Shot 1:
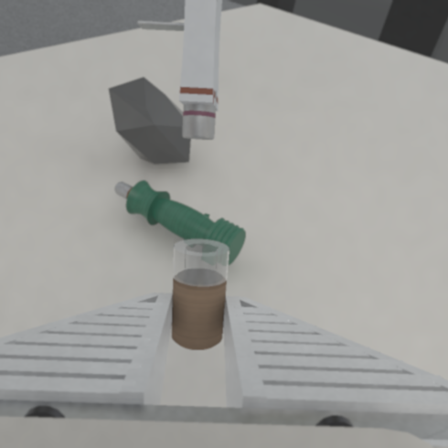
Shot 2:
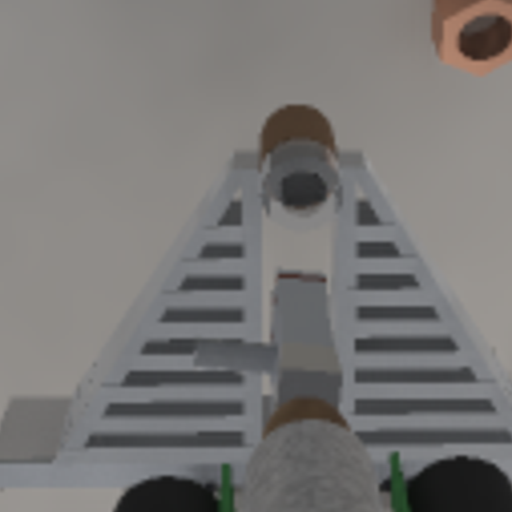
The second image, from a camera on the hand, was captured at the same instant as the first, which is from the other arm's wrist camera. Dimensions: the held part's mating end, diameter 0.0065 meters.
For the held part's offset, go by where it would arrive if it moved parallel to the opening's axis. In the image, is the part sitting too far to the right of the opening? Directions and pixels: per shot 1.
No
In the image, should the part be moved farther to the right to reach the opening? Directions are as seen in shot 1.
Yes
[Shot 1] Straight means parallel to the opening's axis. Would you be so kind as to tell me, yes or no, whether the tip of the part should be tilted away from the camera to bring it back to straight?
Yes
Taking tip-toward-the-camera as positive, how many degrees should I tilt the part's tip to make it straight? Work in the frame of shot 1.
-9 degrees
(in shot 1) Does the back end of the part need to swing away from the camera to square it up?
No
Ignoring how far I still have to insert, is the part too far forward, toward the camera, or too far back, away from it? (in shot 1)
It's too far forward.
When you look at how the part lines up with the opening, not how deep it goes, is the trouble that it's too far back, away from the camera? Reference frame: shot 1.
No
